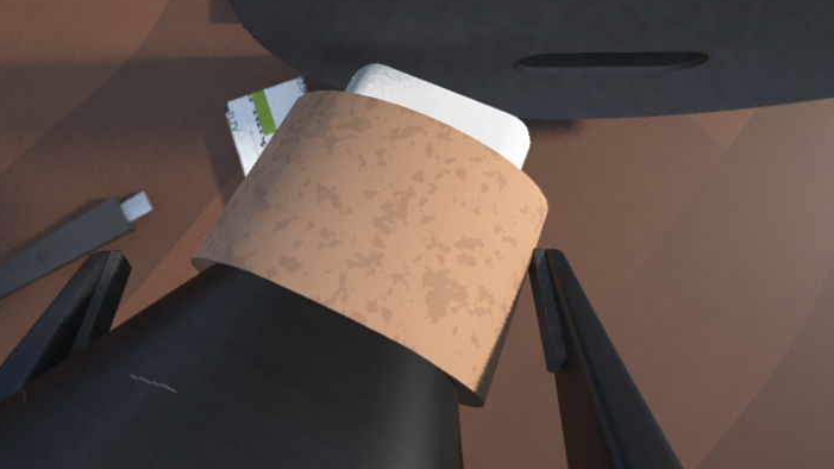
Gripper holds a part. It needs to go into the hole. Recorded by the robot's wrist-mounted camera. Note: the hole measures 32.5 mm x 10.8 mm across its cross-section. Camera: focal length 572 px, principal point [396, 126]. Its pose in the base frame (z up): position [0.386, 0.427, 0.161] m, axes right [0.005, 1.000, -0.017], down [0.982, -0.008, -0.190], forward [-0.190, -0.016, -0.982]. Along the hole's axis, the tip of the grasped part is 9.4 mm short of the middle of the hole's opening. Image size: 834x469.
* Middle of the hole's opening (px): [608, 63]
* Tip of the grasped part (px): [442, 104]
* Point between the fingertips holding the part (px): [329, 256]
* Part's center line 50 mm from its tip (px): [289, 416]
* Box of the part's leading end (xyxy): [364, 63, 527, 144]
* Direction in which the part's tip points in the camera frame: [0.41, -0.77, 0.50]
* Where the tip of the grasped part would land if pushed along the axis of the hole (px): [441, 49]

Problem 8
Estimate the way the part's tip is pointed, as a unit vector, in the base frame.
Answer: [-0.84, 0.40, -0.35]

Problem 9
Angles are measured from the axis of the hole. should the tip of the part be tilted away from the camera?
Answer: no

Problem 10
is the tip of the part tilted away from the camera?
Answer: yes

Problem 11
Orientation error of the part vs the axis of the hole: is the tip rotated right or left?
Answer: Right

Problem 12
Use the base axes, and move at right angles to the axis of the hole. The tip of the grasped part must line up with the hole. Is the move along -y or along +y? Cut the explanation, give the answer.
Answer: +y

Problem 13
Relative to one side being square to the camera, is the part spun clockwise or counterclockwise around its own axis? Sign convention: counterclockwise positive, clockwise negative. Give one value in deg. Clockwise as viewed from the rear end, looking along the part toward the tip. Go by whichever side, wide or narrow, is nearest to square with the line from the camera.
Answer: 8

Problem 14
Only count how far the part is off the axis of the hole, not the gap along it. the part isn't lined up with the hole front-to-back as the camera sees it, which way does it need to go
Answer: back, away from the camera

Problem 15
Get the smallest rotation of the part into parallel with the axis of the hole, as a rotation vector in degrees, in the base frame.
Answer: [0, 21, 24]

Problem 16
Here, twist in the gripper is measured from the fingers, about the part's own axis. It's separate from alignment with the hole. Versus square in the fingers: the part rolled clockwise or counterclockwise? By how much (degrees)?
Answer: Clockwise, 3°
